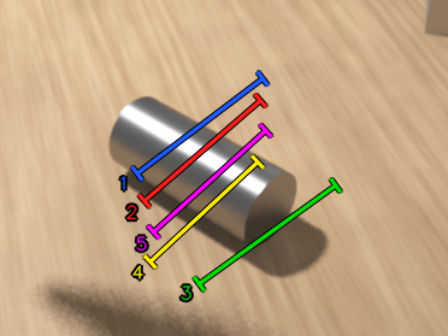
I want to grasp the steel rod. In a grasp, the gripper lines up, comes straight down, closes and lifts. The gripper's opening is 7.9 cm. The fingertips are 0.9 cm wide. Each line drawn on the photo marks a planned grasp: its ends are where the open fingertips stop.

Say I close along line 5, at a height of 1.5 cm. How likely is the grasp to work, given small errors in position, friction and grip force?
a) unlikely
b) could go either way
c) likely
c
